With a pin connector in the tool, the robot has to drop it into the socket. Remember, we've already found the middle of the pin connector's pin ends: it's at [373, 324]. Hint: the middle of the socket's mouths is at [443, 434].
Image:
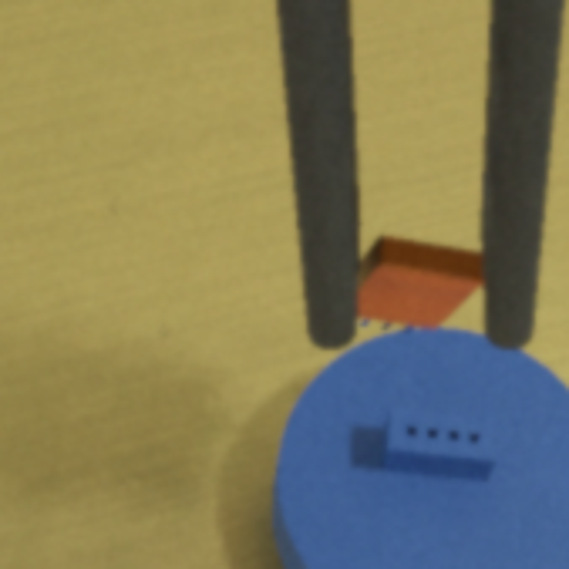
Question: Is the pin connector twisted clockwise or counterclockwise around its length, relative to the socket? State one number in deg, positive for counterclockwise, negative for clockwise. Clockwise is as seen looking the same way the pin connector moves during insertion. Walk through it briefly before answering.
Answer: Across its bottom, its midline runs from [337, 319] to [408, 330]
Matched to the socket, that would run from [337, 318] to [408, 331]
So it's rolled about 2° counterclockwise
Answer: 2

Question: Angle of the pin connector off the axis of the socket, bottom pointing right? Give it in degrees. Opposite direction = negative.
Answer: -11

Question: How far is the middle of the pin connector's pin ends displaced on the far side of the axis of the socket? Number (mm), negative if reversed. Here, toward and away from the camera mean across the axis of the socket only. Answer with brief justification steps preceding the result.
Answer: Bottom at [373, 324], socket at [443, 434]
Gap along the axis ≈ 11.8 mm
Pushed straight in, it lands at [361, 371]
Its miss has a component of 34.7 px farther from the camera
Scale that way ≈ 7.47 px/mm
Offset = 34.7 / 7.47 = 4.6 mm
Answer: 4.6

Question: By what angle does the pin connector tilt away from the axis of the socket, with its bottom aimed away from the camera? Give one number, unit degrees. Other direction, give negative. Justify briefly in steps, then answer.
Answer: Bottom at [373, 324]
20 mm back along its center line: [426, 265]
If it were straight, that would be at [397, 232]
The difference has a component of 19.7 px closer to the camera
At about 8.2 px/mm, that's 19.7 / 8.2 = 2.4 mm
Its back end leans asin(2.4 / 20) = 7° that way, so its bottom points farther from the camera
Answer: 7

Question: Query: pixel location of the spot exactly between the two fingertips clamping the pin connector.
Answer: [420, 283]

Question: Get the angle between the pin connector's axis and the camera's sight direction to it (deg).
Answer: 24 degrees

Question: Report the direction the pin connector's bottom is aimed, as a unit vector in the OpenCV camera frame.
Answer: [-0.30, 0.36, 0.88]

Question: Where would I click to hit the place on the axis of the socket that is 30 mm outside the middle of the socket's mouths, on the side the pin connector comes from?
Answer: [490, 312]
